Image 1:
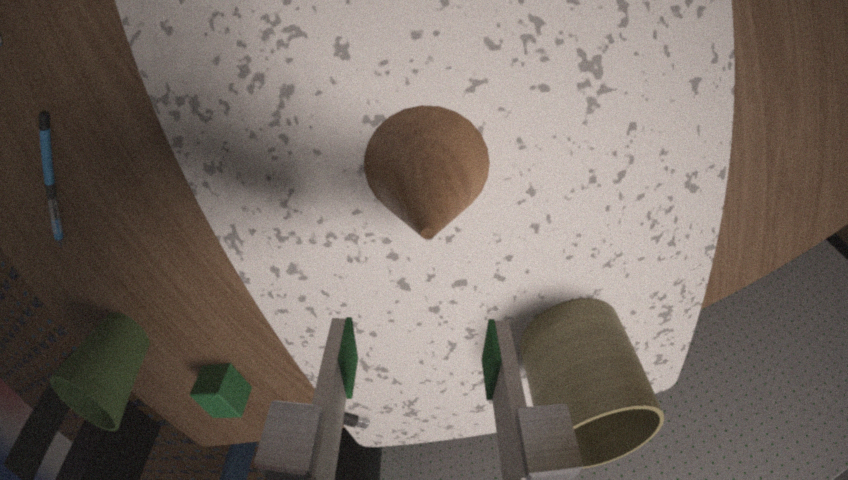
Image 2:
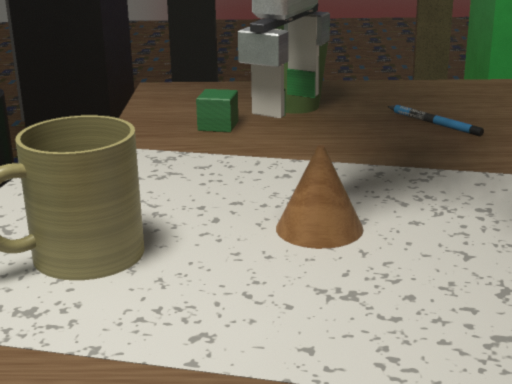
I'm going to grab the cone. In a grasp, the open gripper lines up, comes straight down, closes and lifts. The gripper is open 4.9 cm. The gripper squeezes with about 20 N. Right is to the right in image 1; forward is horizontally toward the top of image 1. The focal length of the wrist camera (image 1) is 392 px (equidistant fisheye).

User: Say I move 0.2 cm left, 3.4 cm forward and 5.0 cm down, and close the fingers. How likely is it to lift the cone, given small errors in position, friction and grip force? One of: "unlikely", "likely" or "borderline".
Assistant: borderline

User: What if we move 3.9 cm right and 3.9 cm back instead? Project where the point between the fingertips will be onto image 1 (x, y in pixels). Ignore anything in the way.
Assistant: [505, 395]

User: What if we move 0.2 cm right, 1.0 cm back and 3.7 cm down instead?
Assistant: [424, 294]

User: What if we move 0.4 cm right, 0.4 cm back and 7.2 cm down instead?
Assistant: [429, 243]

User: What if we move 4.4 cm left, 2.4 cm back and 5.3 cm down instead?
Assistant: [337, 294]
